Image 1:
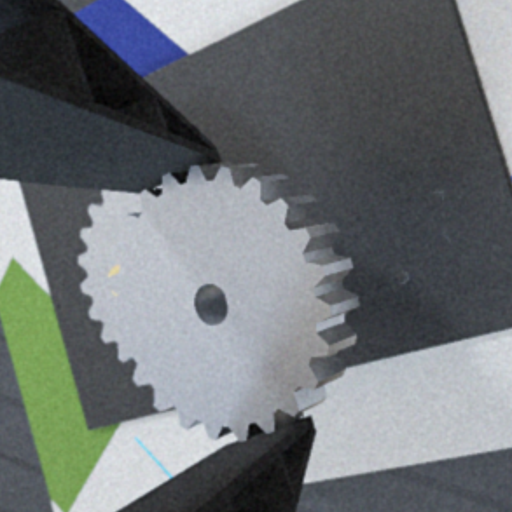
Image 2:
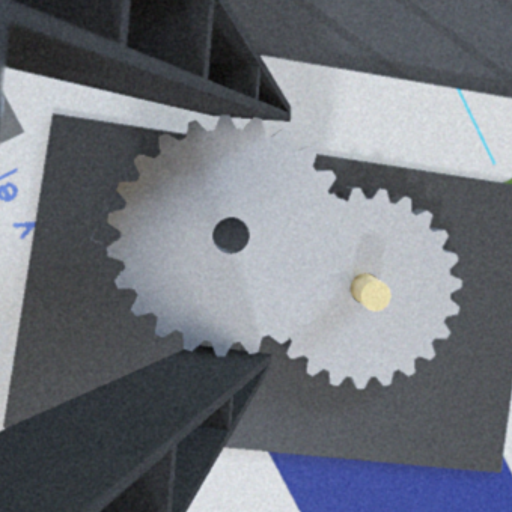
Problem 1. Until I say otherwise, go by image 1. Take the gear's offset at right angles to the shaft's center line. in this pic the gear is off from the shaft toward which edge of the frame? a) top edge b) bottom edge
b
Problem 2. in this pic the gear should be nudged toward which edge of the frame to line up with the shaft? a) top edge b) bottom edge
a
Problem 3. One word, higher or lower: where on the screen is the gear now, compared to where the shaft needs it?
lower
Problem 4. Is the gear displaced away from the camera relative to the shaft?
No
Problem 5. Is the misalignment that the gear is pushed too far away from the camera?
No
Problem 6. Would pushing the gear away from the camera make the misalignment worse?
No
